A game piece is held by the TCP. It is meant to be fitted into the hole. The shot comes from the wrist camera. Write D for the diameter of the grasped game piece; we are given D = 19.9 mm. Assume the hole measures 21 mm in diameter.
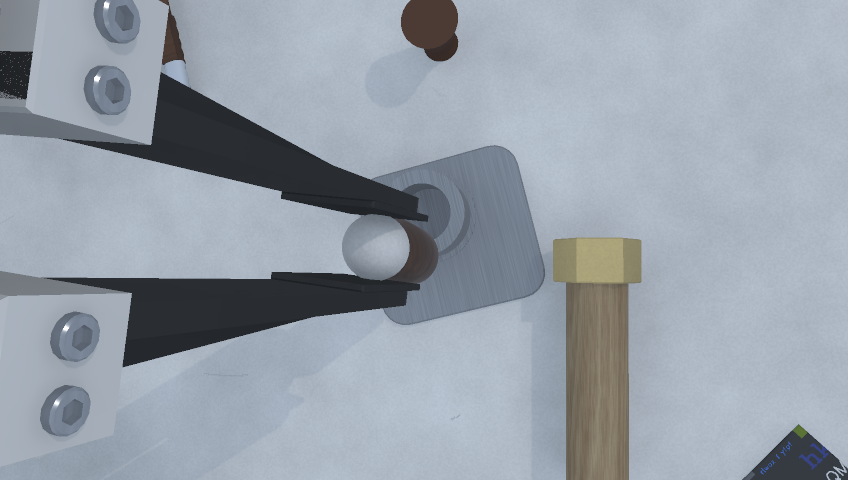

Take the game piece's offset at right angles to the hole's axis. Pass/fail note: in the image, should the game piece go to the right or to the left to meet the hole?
To the right

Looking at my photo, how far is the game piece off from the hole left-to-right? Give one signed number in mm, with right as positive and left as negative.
-2.0 mm

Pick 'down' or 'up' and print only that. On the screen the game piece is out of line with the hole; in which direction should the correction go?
up

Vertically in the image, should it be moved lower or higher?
Higher

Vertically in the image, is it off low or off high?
Low

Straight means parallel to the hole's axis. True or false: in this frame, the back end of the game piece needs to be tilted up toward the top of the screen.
False
